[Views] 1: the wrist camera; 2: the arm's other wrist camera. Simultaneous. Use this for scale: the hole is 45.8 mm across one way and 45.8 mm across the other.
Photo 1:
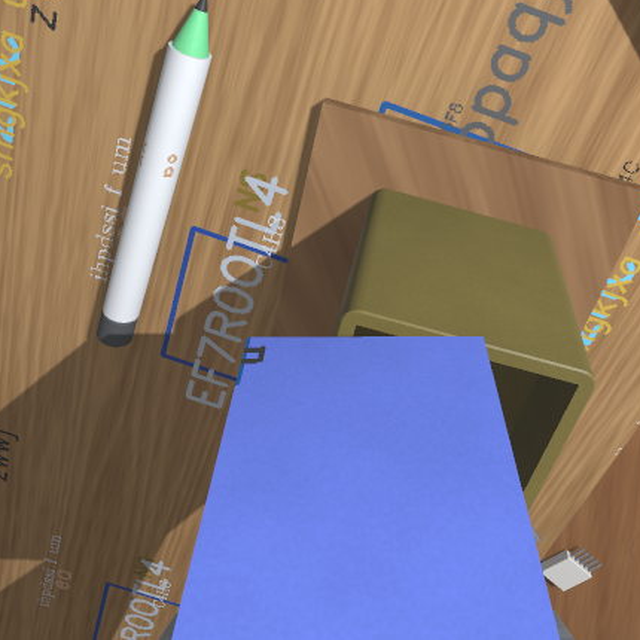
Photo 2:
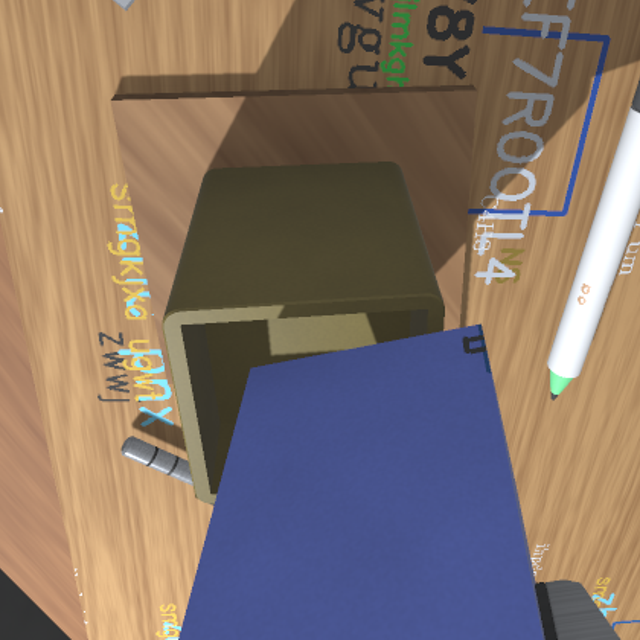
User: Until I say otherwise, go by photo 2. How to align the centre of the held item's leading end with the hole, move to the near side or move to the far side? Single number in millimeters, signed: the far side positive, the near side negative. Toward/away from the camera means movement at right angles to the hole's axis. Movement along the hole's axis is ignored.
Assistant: -4.0

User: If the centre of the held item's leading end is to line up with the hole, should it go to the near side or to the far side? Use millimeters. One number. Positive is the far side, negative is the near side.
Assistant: -4.0

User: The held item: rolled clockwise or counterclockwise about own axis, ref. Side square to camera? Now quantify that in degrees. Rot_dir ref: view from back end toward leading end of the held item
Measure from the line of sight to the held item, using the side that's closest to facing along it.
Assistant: 13° counterclockwise

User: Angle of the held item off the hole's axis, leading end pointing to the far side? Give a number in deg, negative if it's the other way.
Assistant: +1

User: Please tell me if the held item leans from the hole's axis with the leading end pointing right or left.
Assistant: right

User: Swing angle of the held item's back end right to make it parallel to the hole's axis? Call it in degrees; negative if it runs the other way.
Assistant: +7

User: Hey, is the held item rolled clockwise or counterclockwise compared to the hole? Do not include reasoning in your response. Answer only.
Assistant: counterclockwise
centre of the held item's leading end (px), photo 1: (365, 423)
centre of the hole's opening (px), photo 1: (434, 437)
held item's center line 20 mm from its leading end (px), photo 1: (365, 505)
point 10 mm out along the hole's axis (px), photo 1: (434, 473)
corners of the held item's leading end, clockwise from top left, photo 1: (247, 336), (483, 336), (466, 496), (265, 498)
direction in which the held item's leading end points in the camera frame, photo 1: [-0.01, -0.49, 0.87]
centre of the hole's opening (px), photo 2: (312, 407)
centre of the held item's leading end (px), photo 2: (391, 430)
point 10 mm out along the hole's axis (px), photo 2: (313, 445)
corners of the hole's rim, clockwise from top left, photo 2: (180, 325), (428, 308), (420, 475), (210, 494)
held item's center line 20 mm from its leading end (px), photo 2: (391, 514)
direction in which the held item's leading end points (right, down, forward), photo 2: [-0.01, -0.49, 0.87]
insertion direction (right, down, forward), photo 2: [-0.12, -0.49, 0.86]
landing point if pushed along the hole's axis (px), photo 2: (388, 413)
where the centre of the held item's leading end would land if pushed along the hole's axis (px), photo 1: (368, 407)
